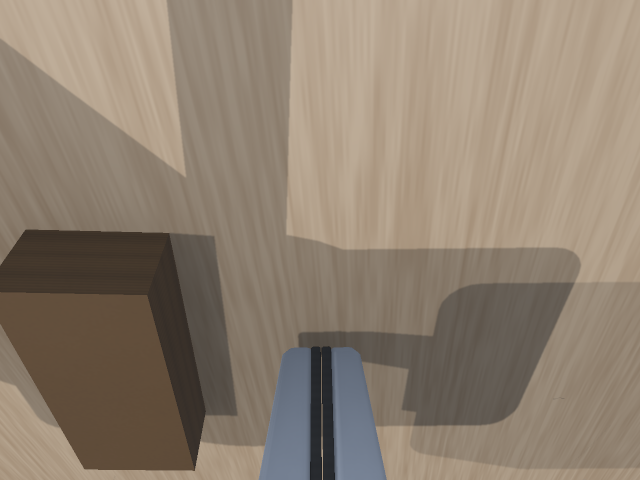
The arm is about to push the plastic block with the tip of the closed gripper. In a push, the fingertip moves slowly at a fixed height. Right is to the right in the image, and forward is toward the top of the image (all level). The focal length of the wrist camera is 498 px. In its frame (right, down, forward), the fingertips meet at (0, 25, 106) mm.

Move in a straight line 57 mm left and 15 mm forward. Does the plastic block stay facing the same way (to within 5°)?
No
